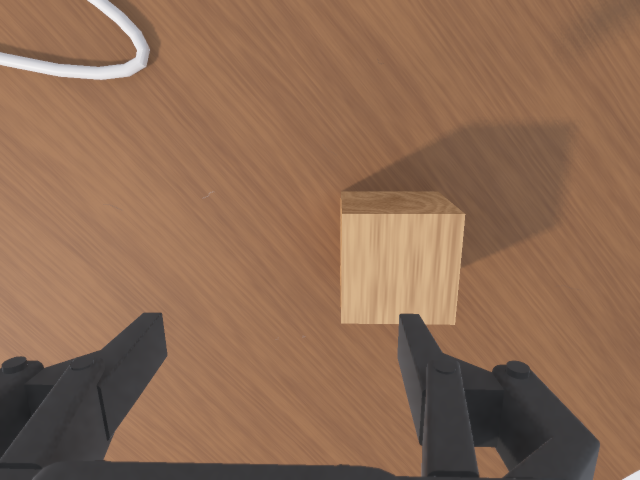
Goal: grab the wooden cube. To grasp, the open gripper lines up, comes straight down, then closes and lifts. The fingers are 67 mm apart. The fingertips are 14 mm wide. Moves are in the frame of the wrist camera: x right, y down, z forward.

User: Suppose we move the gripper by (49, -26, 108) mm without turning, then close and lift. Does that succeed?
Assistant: Yes

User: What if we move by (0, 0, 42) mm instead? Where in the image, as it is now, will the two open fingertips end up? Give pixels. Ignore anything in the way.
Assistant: (203, 311) and (378, 311)

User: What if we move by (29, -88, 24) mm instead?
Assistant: (274, 64) and (471, 60)

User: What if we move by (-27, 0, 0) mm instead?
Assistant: (72, 334) and (303, 336)
